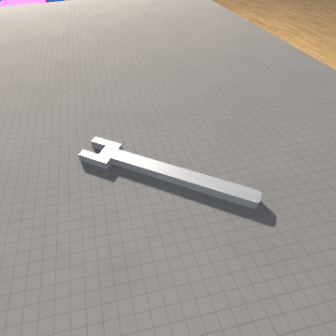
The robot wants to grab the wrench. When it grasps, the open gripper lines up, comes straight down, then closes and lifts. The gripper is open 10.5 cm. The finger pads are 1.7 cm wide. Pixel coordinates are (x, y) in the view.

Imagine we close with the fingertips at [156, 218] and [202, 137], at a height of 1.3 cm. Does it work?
No
